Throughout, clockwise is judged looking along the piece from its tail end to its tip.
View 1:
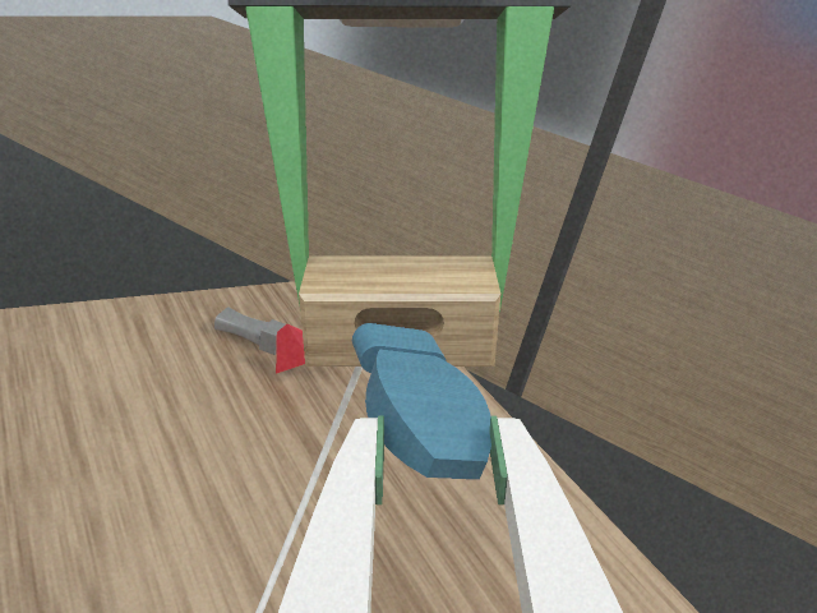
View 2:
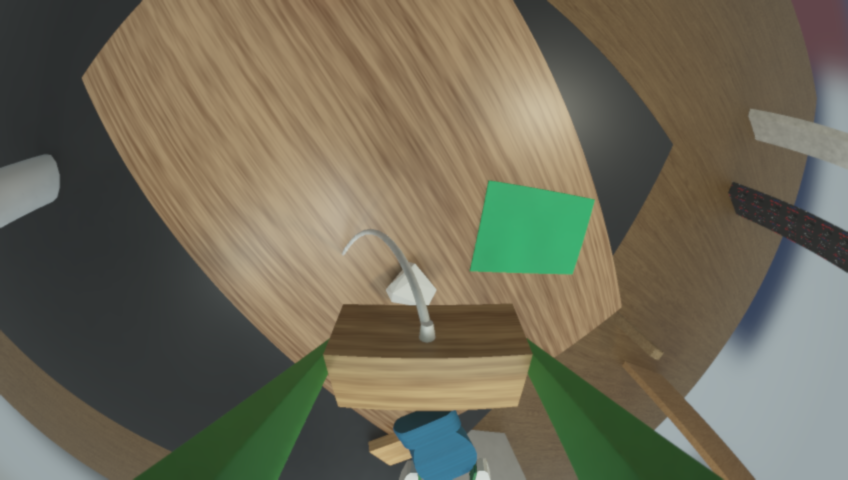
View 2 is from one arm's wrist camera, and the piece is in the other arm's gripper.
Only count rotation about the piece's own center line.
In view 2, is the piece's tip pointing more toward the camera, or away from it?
toward
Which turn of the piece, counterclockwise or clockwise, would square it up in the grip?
counterclockwise
